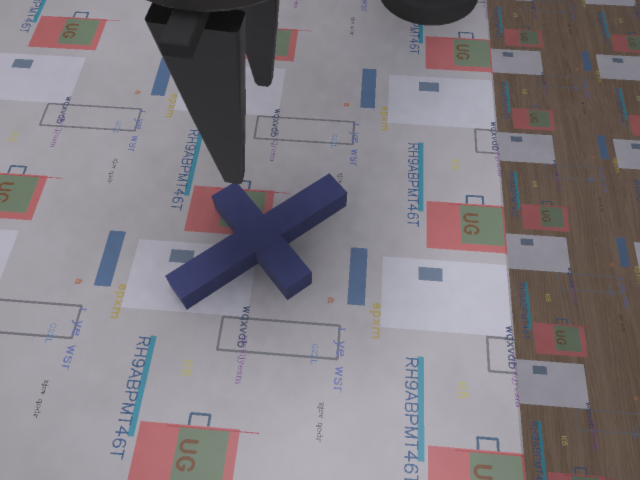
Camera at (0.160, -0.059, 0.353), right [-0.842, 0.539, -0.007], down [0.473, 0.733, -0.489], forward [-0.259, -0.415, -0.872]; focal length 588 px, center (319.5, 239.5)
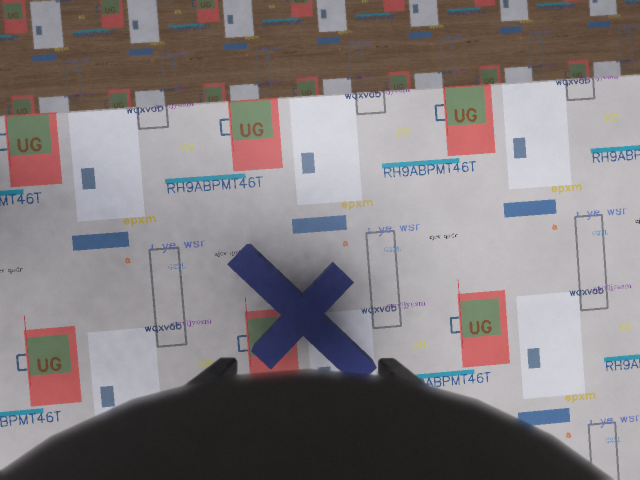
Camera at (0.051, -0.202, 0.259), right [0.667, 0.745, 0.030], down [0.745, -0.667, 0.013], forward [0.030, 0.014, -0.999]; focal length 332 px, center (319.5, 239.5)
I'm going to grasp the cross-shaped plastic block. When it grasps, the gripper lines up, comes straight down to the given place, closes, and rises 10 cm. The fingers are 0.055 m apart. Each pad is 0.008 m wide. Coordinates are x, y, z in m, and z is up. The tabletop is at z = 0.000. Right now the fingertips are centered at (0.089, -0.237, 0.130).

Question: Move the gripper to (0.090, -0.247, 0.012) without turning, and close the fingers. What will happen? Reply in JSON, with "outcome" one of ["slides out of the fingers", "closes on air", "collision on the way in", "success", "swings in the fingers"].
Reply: {"outcome": "success"}

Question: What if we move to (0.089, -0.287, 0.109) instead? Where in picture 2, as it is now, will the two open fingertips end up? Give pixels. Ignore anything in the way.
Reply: (162, 425) and (285, 425)

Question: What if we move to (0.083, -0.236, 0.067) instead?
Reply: (254, 316) and (349, 317)

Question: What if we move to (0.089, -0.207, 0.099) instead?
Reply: (296, 301) and (410, 302)

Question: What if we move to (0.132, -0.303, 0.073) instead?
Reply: (223, 463) and (321, 462)
